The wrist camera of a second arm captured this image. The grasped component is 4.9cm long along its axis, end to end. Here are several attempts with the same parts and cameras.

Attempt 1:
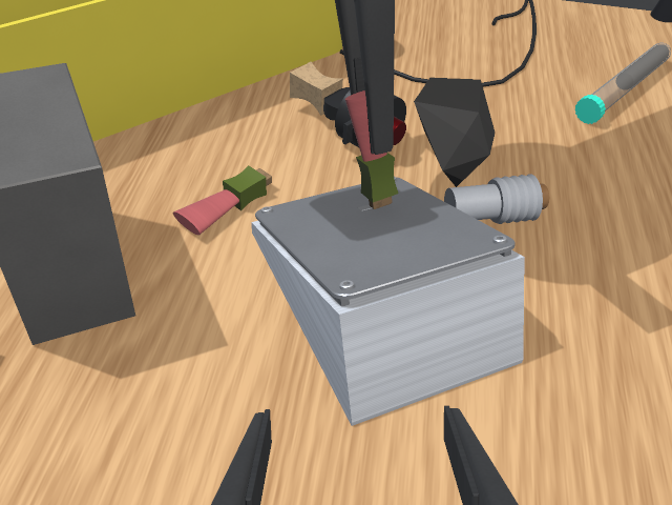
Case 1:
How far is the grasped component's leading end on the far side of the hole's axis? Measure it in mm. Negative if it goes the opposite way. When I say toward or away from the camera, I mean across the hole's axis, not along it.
-5.5

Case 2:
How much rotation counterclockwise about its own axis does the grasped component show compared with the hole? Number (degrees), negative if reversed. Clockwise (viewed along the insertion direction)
0

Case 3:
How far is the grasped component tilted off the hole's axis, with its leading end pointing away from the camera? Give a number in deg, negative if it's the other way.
7
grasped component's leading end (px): (380,204)

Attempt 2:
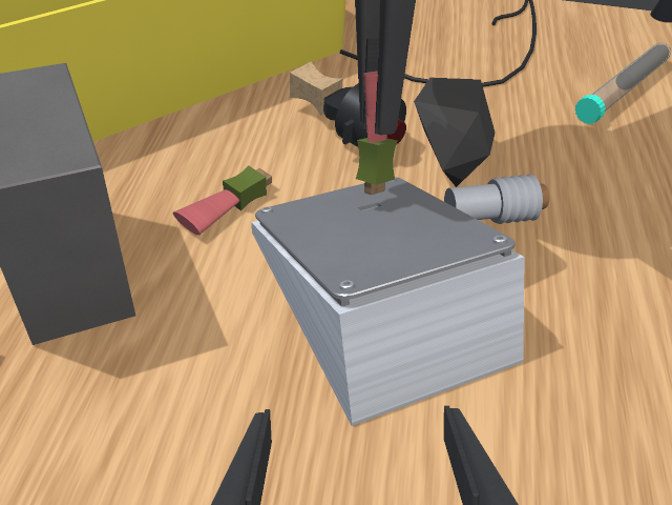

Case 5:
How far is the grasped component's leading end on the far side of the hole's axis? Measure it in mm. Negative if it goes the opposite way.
-3.9

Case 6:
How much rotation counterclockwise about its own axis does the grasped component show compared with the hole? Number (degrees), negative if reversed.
22

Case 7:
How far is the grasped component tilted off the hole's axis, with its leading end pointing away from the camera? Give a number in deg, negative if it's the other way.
-3
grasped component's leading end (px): (374,191)

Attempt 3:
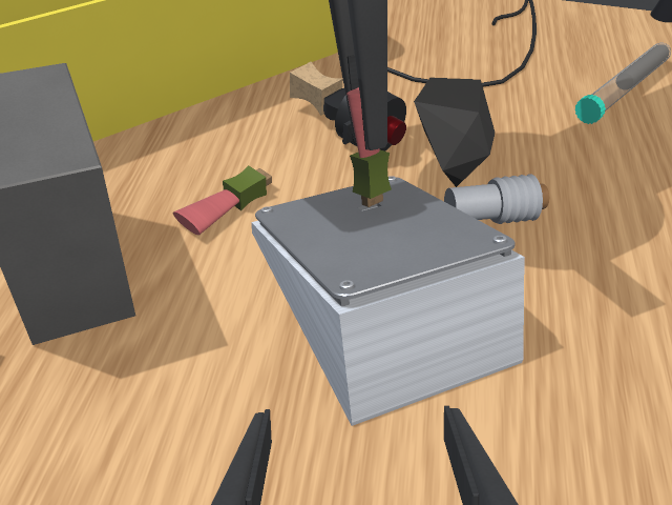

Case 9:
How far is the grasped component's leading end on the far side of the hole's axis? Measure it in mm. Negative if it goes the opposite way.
-2.6

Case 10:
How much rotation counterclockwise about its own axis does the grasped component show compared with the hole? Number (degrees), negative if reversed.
17

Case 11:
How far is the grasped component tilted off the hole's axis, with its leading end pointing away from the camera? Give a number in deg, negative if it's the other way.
3
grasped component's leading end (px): (372,202)

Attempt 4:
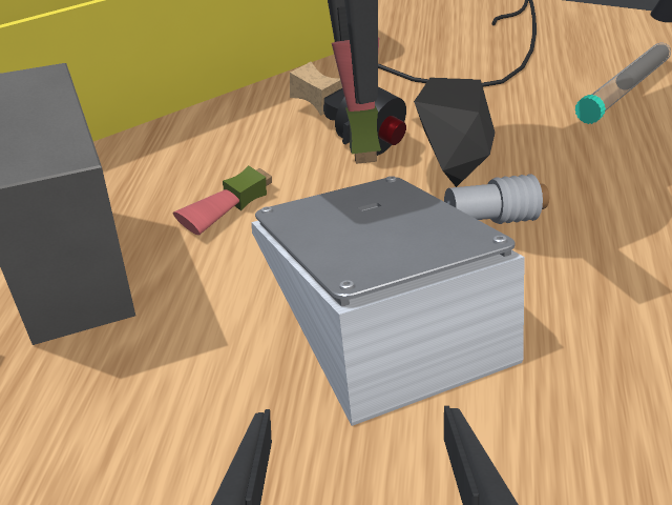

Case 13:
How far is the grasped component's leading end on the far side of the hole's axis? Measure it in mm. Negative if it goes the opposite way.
0.1

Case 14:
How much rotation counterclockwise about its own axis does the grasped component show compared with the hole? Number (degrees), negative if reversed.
-20

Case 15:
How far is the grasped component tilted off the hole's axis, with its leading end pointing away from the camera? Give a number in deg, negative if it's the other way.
0
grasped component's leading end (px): (366,161)

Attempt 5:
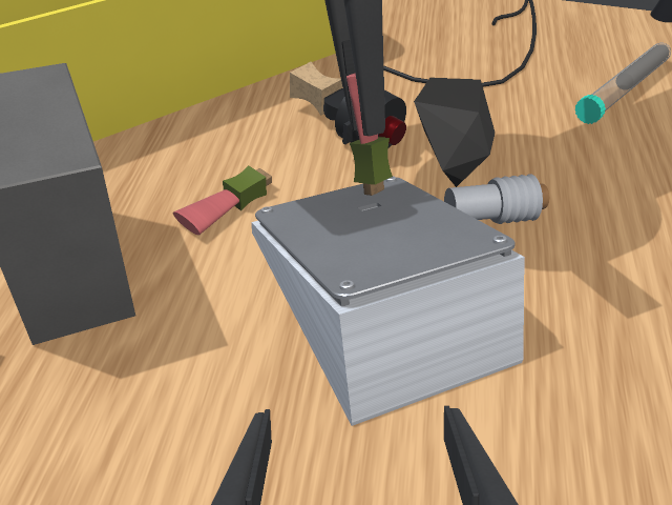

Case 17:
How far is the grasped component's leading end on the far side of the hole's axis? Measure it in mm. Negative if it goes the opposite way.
-4.8

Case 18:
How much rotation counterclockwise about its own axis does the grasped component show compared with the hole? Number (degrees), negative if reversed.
26

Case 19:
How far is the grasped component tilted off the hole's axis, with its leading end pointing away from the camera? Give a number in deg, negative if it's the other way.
-3
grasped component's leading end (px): (374,192)

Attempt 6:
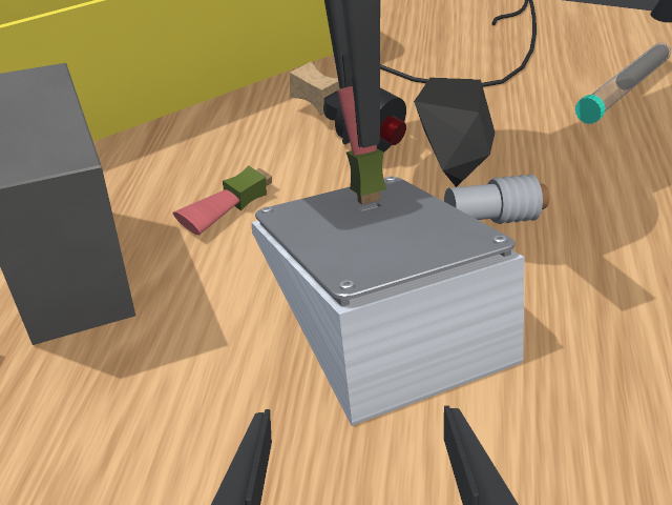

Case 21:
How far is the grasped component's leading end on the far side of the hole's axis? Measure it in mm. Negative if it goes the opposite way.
0.0

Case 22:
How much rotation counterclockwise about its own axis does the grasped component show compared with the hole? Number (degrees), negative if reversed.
0

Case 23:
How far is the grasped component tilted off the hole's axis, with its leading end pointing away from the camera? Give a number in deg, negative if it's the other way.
0
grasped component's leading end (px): (369,201)

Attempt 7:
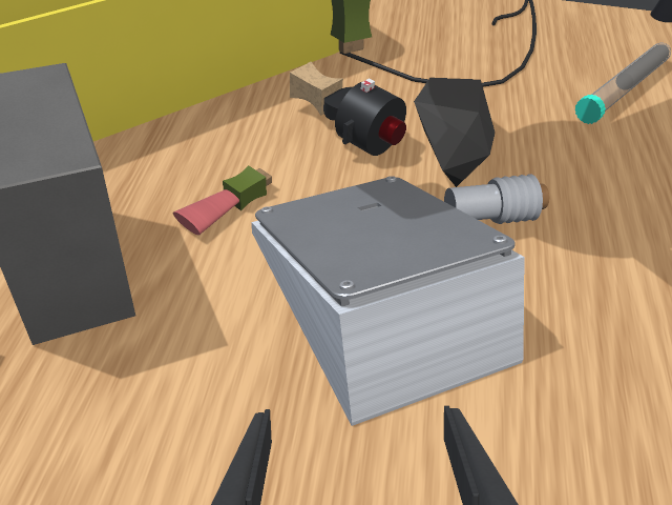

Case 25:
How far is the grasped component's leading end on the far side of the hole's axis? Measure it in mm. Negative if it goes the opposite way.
-1.7

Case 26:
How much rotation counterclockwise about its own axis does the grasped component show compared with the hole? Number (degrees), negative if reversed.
4

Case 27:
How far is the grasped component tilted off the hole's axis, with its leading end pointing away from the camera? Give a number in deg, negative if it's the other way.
11
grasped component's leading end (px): (351,50)

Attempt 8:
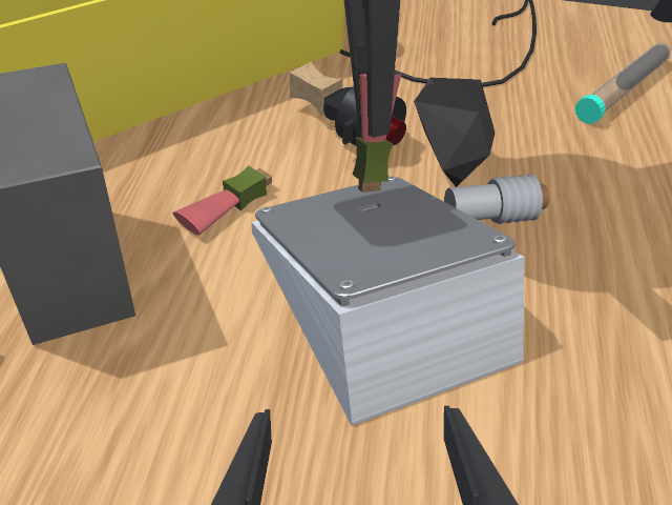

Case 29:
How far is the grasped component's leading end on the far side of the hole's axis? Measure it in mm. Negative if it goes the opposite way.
4.1

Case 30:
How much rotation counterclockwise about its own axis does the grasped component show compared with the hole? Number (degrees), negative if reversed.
0

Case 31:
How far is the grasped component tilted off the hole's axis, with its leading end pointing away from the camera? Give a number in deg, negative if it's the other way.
1
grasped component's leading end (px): (369,189)
